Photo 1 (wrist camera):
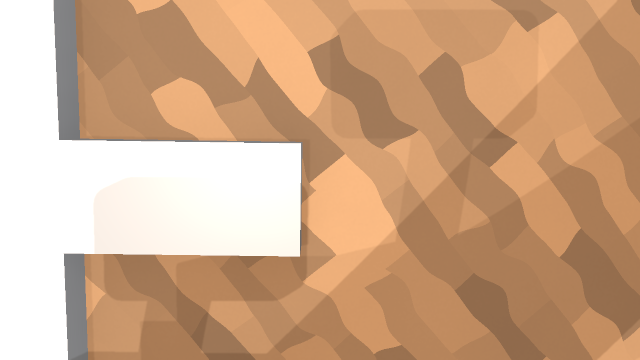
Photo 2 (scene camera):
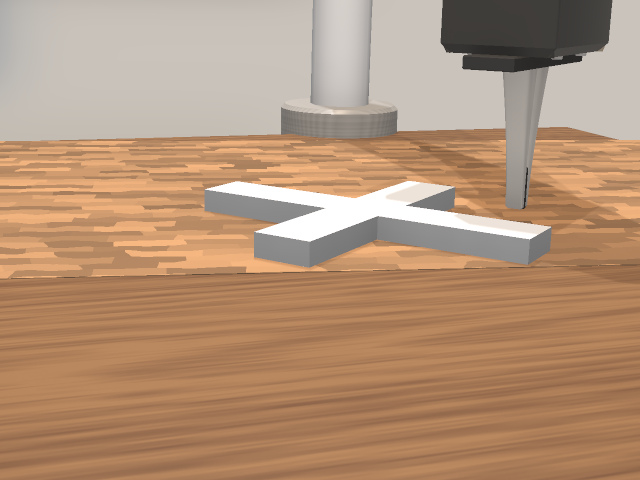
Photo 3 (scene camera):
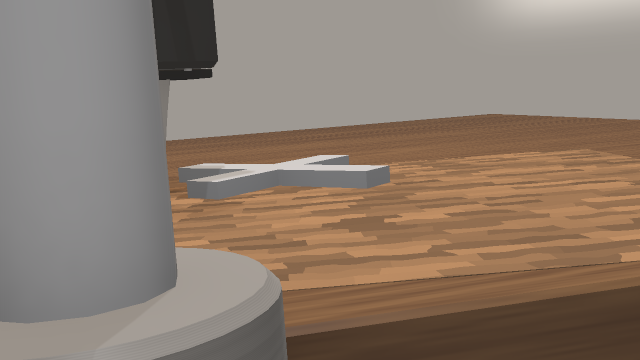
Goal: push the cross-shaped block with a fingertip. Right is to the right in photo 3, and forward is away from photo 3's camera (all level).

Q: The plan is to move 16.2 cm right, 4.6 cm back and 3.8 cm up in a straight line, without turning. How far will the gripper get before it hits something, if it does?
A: All the way
